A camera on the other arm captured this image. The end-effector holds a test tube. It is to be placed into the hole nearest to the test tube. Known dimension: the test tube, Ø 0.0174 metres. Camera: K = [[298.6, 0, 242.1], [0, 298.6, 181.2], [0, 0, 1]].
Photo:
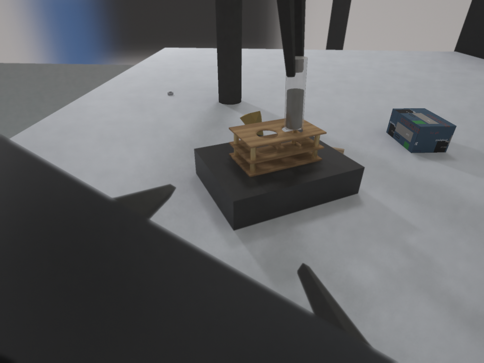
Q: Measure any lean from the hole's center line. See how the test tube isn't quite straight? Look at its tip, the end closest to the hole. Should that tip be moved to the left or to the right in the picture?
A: Left

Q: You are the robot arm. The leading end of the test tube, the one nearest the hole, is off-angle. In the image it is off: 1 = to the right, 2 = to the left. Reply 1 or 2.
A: 1
